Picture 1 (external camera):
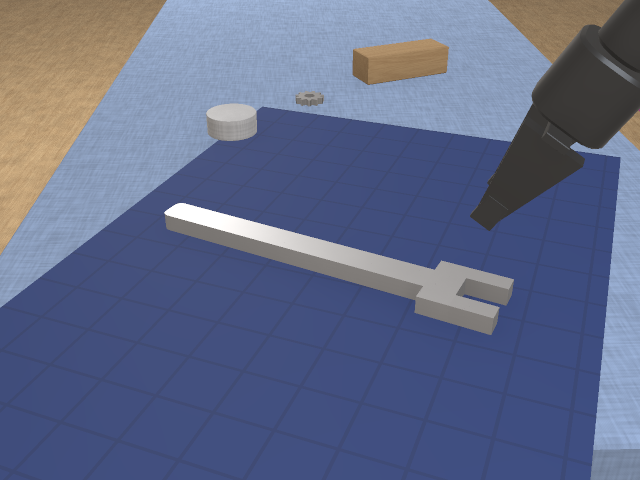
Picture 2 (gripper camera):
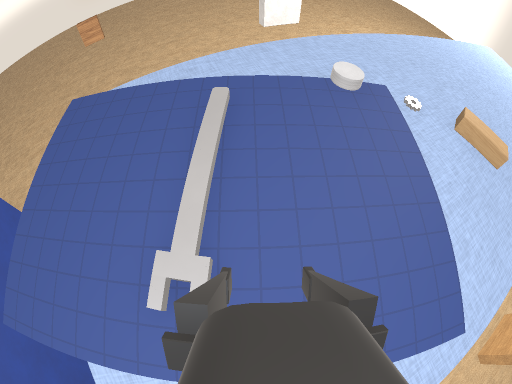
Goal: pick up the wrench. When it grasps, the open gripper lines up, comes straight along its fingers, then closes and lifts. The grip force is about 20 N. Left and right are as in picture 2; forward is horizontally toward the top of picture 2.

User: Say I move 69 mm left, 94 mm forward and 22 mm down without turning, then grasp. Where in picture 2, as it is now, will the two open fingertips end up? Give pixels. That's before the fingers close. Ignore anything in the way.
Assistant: [168, 181] and [218, 181]

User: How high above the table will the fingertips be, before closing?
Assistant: 19 mm

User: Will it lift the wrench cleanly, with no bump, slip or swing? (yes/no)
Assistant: no

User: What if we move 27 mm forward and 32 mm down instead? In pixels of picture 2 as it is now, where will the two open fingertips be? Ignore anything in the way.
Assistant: [235, 252] and [293, 252]

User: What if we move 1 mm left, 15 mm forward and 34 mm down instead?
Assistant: [234, 266] and [292, 266]

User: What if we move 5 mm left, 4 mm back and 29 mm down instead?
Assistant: [229, 287] and [290, 287]
